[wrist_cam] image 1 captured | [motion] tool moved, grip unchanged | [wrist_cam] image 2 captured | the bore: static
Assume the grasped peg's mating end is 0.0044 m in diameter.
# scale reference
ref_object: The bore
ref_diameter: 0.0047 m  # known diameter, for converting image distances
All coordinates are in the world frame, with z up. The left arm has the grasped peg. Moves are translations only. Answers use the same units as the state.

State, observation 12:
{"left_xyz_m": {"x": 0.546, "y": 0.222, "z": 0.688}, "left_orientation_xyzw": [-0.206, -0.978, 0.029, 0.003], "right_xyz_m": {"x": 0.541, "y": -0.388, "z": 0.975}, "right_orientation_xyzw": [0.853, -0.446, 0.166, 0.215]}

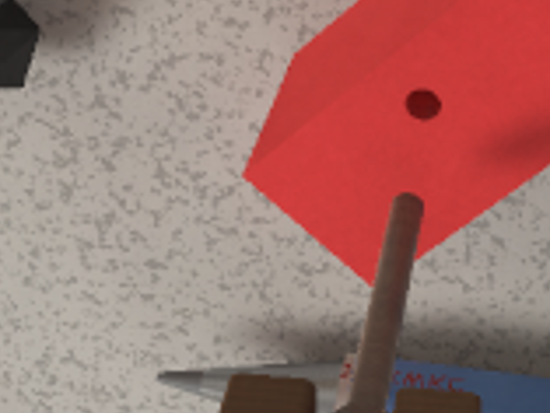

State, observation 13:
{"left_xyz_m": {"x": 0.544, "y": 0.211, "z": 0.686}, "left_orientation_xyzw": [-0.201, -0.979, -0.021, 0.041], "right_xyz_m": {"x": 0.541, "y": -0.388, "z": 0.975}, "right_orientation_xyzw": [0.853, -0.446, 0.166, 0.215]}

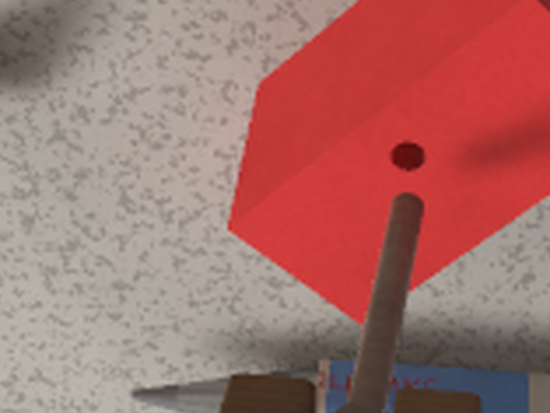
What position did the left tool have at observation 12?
{"x": 0.546, "y": 0.222, "z": 0.688}
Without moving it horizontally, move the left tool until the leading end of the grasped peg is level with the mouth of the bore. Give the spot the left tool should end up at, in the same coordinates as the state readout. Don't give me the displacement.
{"x": 0.544, "y": 0.211, "z": 0.680}
